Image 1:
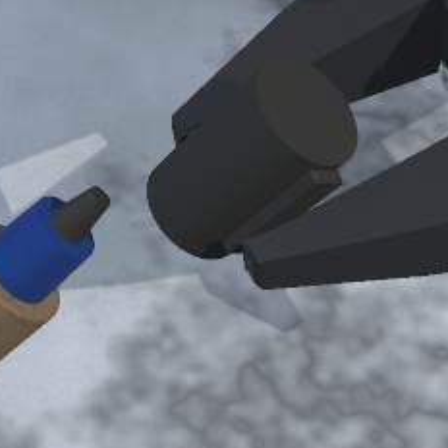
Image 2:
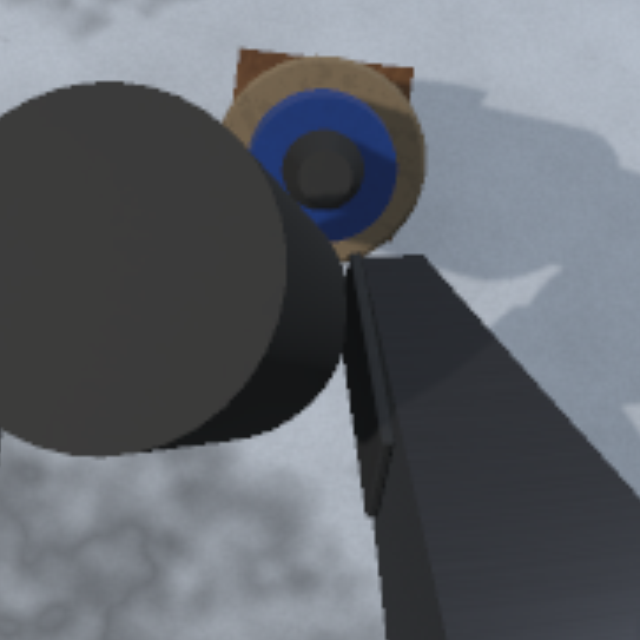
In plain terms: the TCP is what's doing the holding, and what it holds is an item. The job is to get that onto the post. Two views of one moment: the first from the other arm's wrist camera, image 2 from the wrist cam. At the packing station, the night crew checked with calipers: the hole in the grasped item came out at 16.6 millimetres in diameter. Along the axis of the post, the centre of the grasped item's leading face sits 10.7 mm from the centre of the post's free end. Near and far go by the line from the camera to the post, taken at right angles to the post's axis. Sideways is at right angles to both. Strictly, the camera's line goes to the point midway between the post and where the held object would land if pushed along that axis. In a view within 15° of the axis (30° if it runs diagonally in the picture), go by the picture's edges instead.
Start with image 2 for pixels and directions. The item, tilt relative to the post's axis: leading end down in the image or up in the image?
Down
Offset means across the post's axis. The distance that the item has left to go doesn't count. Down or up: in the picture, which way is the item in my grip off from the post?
down
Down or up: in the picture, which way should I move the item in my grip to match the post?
up
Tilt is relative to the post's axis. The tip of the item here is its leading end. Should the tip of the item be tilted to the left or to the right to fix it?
The tip should be tilted to the left.
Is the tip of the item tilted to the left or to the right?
The tip is tilted to the right.
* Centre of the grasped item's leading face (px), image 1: [193, 209]
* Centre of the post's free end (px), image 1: [100, 196]
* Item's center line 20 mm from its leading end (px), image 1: [263, 149]
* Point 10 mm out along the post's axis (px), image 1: [139, 162]
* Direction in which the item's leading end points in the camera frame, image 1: [-0.51, 0.42, 0.75]
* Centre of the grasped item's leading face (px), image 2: [219, 312]
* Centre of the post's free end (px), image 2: [325, 177]
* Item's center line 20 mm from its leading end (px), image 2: [151, 287]
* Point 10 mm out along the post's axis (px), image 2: [327, 186]
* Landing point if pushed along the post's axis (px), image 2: [227, 290]
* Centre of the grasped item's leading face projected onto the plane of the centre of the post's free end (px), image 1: [151, 244]
